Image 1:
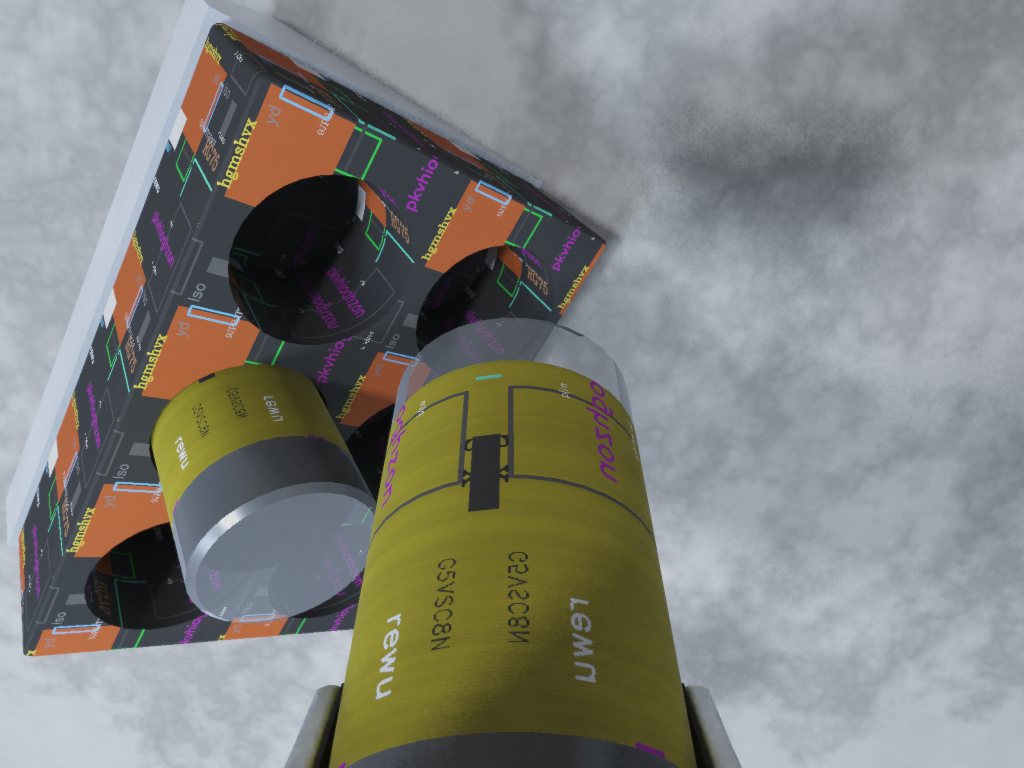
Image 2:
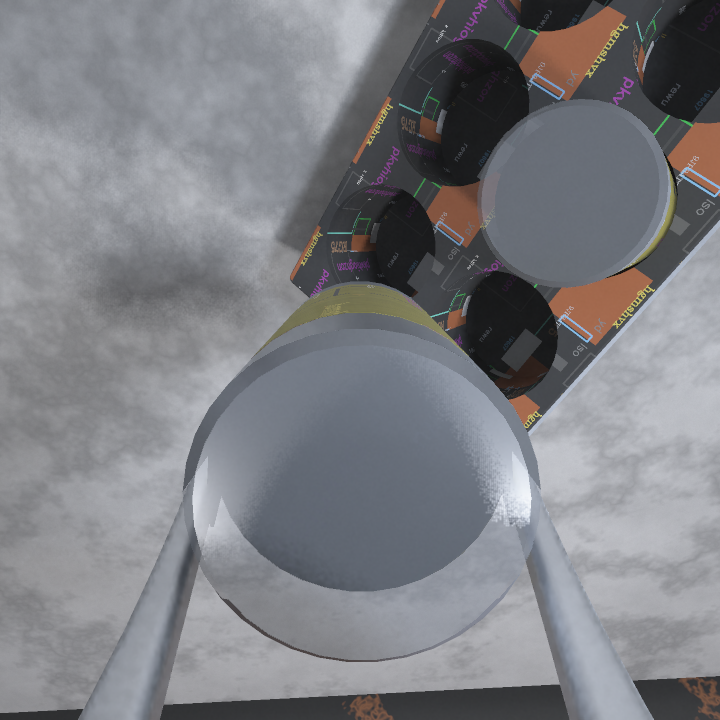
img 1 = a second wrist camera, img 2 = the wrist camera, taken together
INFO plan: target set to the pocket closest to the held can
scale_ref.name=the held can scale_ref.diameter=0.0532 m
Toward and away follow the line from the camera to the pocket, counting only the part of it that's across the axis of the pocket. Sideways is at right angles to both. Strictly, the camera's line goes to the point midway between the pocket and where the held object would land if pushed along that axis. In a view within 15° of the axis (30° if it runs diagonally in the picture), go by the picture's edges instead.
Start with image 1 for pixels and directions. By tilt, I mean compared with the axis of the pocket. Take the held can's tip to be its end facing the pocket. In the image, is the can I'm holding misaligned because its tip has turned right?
Yes
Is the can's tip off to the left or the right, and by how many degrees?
The right, 27°
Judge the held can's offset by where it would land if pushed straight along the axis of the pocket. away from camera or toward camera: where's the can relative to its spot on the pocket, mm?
away from camera, 9.2 mm
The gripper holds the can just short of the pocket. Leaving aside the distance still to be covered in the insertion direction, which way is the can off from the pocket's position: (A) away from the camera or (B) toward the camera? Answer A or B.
A
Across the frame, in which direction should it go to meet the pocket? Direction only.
left
